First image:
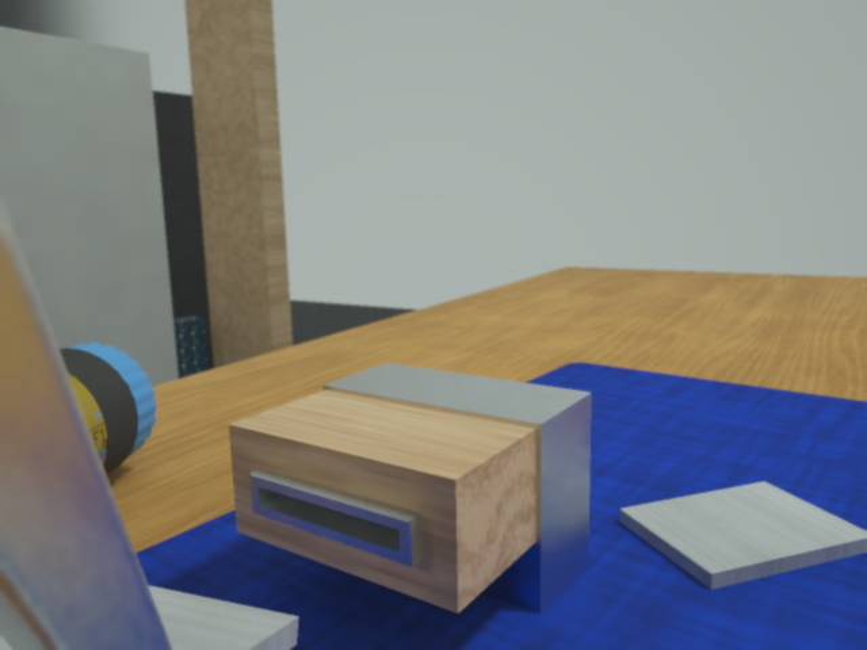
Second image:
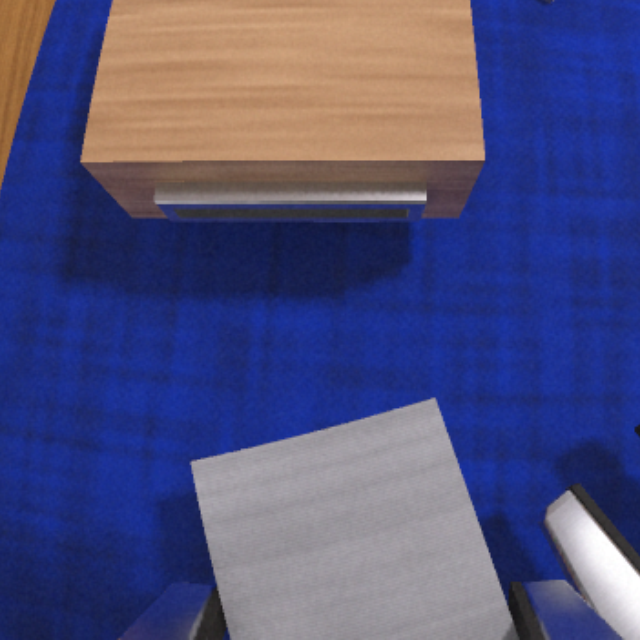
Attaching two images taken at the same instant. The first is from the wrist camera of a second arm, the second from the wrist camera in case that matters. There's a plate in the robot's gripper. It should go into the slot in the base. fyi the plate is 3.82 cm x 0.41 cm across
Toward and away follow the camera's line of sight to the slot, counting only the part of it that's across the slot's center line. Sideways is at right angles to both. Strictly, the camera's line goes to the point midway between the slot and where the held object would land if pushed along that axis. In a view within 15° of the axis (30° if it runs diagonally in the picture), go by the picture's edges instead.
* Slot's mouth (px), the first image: (323, 517)
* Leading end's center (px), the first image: (193, 607)
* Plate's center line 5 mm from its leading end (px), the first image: (172, 617)
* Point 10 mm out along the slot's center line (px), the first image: (288, 536)
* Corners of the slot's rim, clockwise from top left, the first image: (257, 486), (399, 530), (399, 552), (259, 506)
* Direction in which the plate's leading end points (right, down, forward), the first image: [0.32, 0.07, 0.94]
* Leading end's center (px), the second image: (313, 434)
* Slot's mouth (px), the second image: (290, 213)
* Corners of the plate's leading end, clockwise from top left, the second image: (190, 461), (435, 397), (433, 404), (197, 466)
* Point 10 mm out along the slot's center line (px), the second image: (288, 272)
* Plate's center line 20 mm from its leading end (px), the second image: (349, 560)
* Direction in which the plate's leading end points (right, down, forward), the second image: [-0.28, -0.79, 0.54]
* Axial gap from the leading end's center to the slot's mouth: 35.5 mm
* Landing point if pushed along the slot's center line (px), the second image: (316, 213)
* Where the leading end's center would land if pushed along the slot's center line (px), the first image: (339, 522)
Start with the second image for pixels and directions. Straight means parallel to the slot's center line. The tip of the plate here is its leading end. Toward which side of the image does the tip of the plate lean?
Left
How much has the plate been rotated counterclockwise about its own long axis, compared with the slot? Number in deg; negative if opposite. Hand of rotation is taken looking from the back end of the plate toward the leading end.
1
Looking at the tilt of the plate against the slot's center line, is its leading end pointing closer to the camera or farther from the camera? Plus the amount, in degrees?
16° farther
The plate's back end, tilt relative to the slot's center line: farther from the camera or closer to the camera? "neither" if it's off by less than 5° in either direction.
Closer
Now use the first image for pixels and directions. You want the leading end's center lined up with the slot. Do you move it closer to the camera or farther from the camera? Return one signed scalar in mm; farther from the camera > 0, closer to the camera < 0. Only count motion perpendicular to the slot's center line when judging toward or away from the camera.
3.5
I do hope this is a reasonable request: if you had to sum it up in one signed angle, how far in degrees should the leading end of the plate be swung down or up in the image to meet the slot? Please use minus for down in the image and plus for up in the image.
+3°
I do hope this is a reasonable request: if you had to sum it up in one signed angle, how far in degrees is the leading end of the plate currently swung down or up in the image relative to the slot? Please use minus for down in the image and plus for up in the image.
-3°
